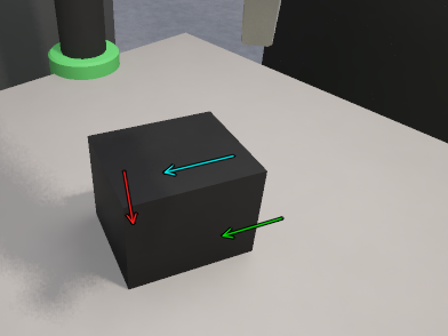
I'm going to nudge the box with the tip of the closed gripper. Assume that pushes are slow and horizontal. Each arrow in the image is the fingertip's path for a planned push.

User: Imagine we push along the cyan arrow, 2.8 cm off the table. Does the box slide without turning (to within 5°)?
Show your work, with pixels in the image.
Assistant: The push goes from (233, 155) to (164, 172).
In the image, it goes mostly left.
The center of mass is at (171, 194). Projected to the push's height, it's at (171, 204).
The push's line passes above the center of mass.
Pushing left, above the center of mass, turns it counterclockwise.
Answer: No.
